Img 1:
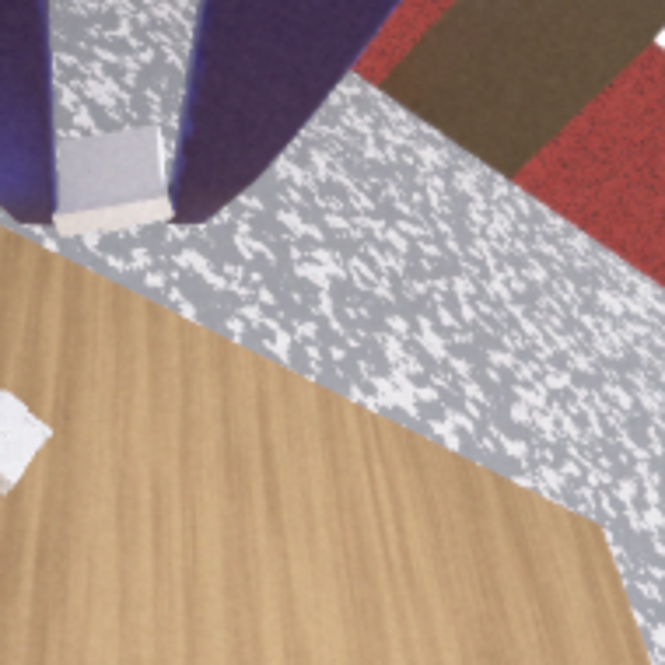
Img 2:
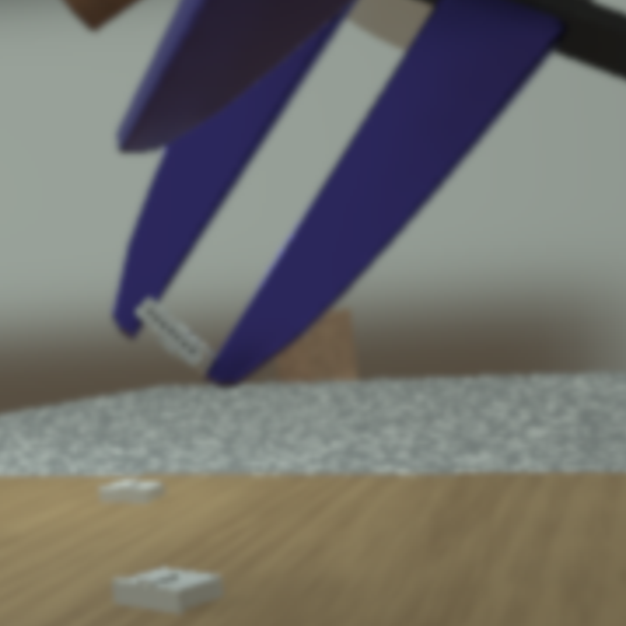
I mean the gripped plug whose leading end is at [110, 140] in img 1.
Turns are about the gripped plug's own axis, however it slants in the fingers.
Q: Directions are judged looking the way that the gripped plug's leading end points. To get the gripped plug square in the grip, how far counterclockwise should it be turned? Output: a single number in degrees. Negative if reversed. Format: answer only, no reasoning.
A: -14.0
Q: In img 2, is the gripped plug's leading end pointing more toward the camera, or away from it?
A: Toward
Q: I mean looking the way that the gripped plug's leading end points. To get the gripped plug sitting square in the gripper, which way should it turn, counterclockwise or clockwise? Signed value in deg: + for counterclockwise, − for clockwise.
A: -14.0
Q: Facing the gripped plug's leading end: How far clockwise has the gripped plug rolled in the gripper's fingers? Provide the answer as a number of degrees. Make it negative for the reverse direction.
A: 14.0
